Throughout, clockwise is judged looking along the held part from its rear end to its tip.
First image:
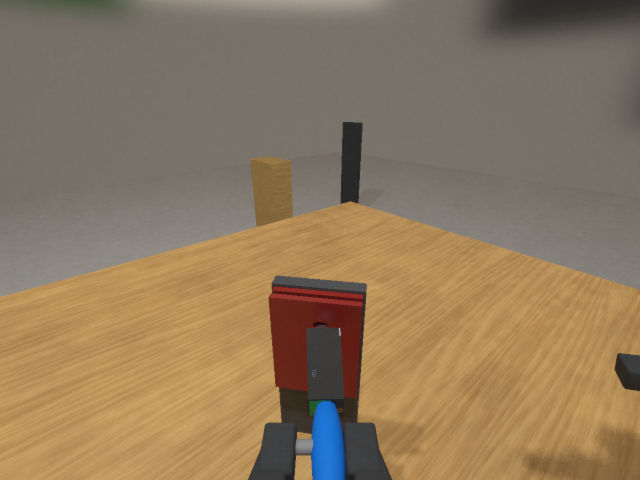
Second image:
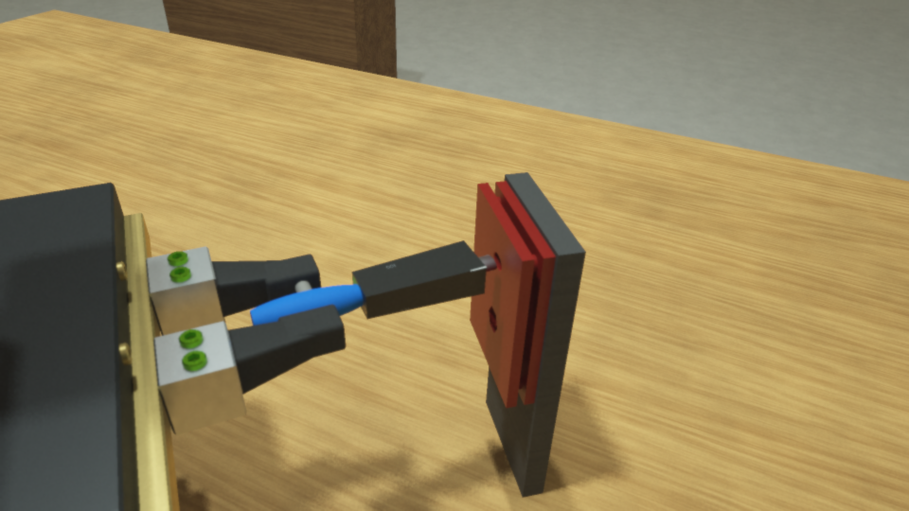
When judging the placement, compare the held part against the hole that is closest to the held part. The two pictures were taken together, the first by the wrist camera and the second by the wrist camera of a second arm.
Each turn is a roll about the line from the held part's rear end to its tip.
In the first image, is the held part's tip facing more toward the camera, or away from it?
Away
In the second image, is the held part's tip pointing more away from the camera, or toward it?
Away
